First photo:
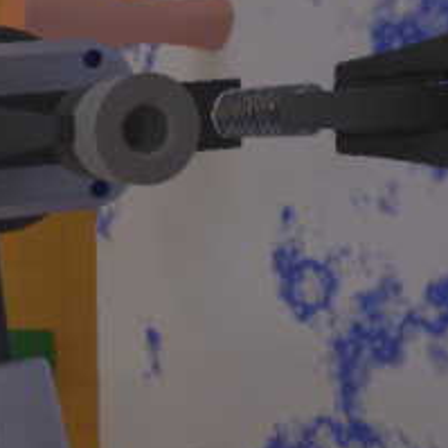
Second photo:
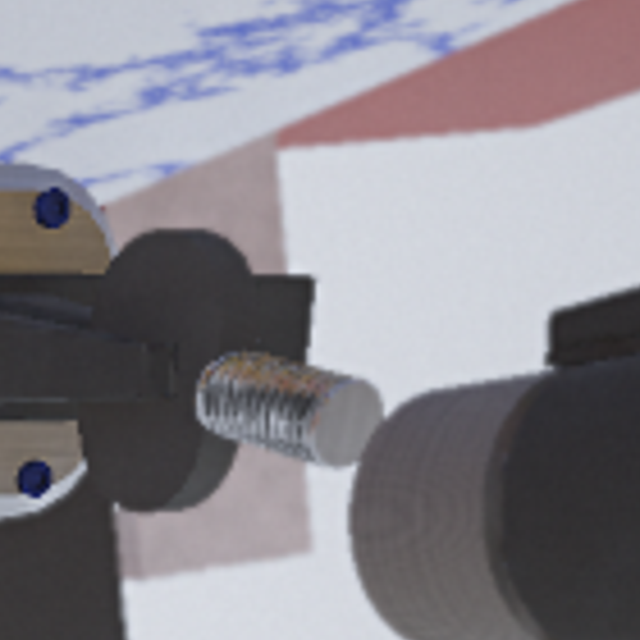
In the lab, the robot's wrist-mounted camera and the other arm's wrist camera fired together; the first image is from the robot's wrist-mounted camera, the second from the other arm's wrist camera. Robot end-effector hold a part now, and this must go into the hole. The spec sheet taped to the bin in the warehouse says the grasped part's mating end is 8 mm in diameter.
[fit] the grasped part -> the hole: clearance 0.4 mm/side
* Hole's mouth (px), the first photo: (148, 129)
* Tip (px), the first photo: (227, 114)
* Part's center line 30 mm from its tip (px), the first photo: (427, 103)
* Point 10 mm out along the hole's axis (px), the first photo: (177, 128)
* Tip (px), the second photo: (349, 425)
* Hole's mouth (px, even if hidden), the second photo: (450, 521)
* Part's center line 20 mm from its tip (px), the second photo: (190, 380)
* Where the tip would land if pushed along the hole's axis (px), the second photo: (463, 408)
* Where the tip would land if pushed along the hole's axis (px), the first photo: (191, 116)
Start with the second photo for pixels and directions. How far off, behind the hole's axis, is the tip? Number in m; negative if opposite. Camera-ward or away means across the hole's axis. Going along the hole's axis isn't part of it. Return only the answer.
+0.0021
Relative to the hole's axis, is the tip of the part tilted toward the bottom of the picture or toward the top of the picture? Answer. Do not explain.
Down
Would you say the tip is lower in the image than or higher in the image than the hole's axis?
Higher
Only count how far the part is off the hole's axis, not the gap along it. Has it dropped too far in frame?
No
